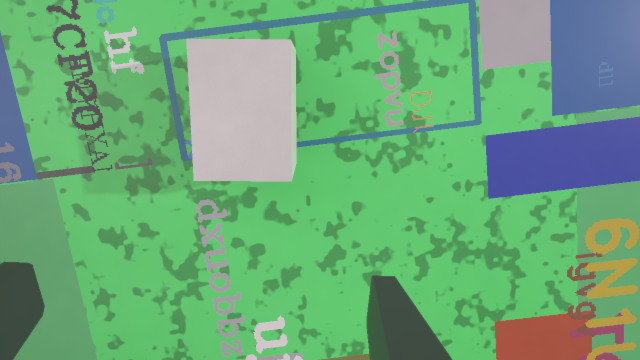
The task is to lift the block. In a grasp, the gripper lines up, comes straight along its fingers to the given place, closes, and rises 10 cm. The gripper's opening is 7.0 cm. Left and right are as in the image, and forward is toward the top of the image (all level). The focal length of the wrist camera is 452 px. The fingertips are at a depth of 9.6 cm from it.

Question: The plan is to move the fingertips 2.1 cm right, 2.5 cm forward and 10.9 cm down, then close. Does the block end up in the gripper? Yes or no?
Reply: No

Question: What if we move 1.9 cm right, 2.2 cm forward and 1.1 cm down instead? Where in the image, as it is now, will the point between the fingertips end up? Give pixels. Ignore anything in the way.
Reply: (297, 179)

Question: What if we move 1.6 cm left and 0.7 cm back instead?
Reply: (131, 321)

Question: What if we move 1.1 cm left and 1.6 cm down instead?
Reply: (174, 262)

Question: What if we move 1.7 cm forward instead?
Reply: (200, 214)

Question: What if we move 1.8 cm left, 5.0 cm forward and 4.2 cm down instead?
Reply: (167, 60)

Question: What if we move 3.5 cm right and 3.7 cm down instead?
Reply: (354, 235)
